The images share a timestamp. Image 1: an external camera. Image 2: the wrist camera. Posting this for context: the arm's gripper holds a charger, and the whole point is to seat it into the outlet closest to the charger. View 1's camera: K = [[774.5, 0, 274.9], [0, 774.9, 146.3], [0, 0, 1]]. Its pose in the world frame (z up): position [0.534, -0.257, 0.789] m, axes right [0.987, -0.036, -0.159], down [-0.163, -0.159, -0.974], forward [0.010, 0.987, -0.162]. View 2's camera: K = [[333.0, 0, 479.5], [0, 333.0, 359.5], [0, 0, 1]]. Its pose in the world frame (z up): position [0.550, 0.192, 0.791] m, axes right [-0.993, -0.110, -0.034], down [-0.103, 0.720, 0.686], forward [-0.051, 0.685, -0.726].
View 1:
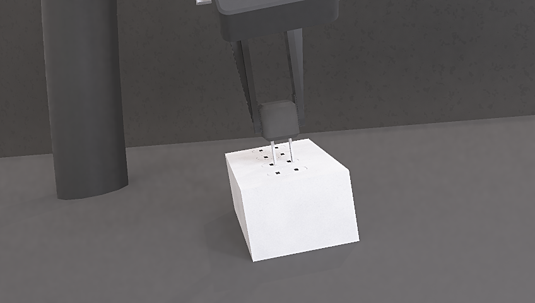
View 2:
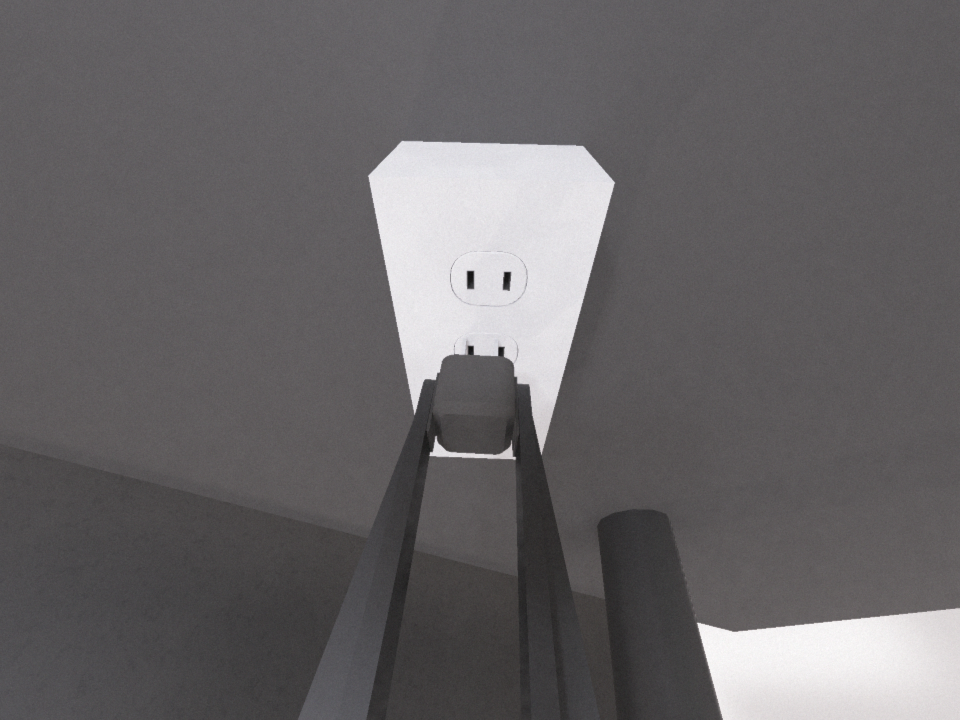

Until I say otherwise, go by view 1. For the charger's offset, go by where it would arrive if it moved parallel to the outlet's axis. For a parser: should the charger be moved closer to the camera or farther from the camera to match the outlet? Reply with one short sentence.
It should be moved farther from the camera.
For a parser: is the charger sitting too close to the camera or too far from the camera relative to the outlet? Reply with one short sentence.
It is too close to the camera.
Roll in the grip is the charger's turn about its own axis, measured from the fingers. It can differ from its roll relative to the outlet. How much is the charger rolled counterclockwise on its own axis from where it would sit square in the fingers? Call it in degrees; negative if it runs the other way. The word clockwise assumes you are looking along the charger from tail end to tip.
0
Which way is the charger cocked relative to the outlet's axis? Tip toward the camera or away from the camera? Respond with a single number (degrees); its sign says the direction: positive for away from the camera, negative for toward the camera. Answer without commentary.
-2
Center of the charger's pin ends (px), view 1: (284, 163)
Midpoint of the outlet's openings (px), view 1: (280, 163)
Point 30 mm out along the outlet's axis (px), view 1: (273, 121)
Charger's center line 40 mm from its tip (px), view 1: (276, 107)
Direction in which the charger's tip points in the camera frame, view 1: [0.15, 0.98, 0.13]
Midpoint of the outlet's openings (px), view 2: (485, 352)
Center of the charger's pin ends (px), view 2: (480, 343)
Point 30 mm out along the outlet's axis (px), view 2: (484, 409)
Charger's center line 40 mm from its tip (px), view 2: (474, 427)
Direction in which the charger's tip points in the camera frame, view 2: [0.05, -0.71, 0.71]
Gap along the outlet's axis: 0.4 mm
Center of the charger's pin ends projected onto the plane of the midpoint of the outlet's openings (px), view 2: (480, 343)
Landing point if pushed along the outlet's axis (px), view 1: (284, 163)
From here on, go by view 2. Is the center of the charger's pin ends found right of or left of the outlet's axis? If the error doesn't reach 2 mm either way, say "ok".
Left
